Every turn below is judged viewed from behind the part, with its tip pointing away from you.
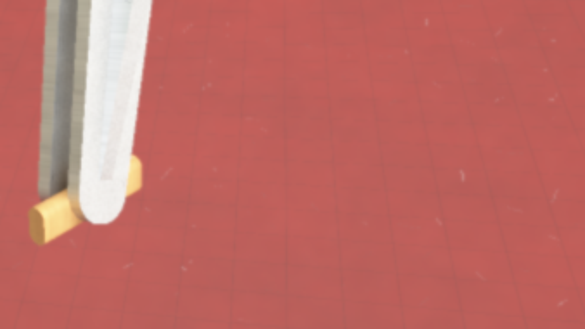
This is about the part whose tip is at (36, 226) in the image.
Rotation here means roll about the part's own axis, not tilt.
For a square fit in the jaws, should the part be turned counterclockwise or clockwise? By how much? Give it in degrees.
clockwise, 16°
